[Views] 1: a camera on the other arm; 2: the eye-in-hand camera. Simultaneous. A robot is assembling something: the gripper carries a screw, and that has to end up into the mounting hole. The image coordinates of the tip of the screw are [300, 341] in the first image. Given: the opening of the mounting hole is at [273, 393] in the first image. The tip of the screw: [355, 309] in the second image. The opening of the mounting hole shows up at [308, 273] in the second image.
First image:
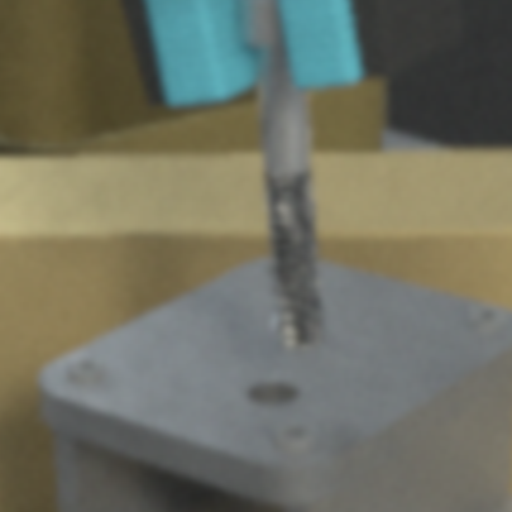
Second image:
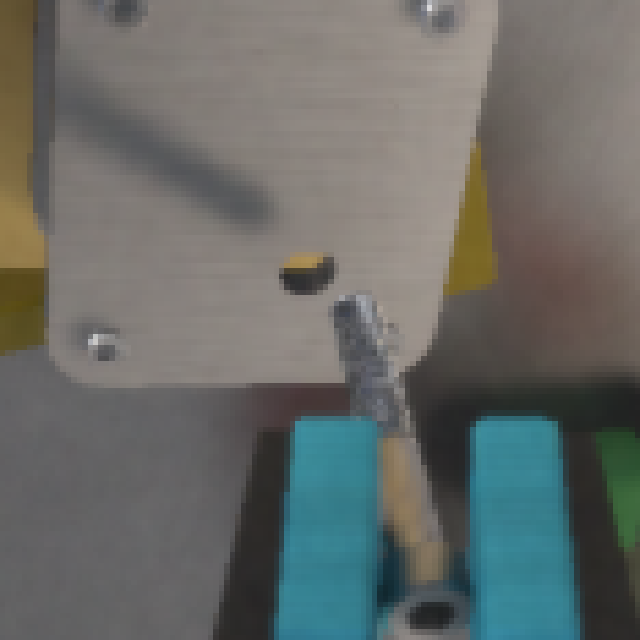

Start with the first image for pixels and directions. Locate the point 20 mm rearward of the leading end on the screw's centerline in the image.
[287, 158]
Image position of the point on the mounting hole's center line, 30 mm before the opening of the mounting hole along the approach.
[272, 117]
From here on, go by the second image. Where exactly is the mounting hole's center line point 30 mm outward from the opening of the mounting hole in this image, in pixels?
[373, 480]
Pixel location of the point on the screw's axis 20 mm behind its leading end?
[392, 461]
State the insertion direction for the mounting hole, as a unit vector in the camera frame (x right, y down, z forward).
[-0.22, -0.62, 0.75]
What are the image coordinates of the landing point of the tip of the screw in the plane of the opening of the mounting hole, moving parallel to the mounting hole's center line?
[341, 269]
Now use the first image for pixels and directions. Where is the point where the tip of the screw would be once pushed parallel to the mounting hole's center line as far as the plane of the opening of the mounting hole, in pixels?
[300, 399]
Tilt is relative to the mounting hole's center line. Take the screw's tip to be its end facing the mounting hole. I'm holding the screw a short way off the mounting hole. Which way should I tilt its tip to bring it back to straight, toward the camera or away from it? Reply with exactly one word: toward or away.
toward
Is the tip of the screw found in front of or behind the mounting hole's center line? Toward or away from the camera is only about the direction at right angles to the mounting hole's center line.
in front
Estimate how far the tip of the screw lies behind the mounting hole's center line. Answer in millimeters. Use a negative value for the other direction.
-2
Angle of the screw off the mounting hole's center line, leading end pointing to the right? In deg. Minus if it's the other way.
4
